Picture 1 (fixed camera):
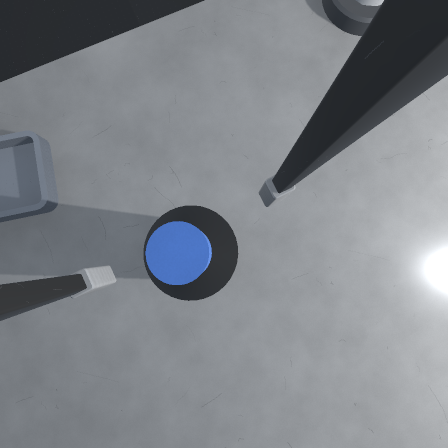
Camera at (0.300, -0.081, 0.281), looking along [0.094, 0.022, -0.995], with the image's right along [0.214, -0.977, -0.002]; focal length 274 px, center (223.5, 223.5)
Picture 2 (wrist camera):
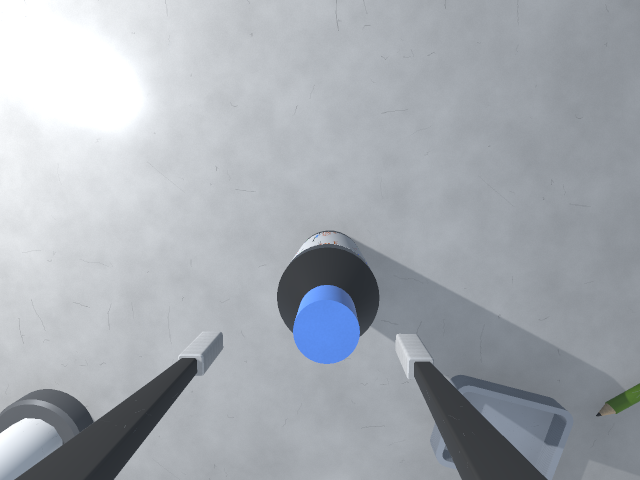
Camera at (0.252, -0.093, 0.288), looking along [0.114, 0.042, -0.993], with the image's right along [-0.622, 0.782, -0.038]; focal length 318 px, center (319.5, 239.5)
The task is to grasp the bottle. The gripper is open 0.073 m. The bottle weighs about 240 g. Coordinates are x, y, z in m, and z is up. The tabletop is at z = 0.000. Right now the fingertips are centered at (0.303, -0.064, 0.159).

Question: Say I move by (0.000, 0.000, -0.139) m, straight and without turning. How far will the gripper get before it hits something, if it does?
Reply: About 0.048 m
